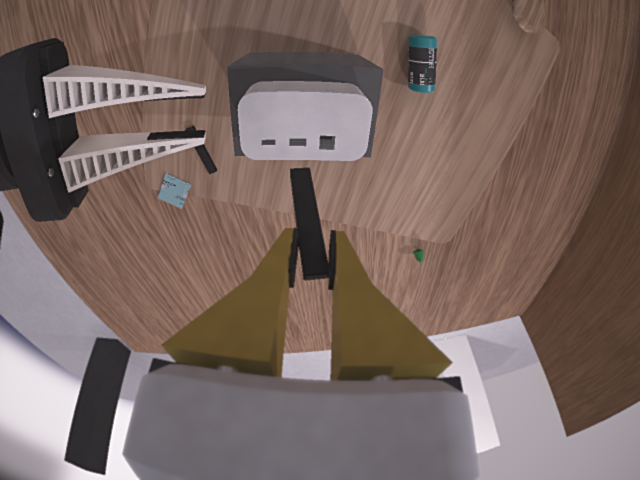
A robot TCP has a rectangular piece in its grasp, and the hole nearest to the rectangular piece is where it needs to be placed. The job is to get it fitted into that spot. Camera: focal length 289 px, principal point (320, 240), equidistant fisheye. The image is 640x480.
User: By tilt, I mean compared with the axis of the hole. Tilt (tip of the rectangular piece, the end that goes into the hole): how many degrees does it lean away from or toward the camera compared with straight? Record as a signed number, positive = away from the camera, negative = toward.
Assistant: -12.9°

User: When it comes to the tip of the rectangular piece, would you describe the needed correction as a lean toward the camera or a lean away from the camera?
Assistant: Away

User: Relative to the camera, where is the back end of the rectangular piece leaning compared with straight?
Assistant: Away from the camera

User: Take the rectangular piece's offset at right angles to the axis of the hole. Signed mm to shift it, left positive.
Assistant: 1.3 mm

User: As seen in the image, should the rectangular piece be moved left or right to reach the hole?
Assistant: Left

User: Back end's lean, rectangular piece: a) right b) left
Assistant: a

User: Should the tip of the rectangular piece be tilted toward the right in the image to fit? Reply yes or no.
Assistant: yes

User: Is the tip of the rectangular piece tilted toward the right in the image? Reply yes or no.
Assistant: no
